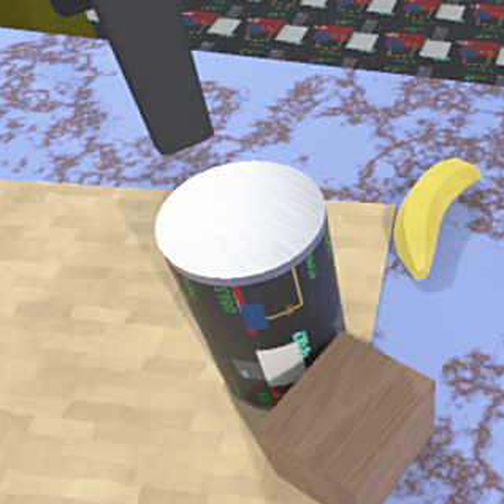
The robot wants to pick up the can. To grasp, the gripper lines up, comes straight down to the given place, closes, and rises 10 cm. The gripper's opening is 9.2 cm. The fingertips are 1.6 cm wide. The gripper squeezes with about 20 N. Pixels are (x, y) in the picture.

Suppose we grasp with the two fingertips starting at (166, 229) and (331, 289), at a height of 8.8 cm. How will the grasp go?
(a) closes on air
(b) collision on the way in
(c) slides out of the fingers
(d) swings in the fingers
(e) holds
e
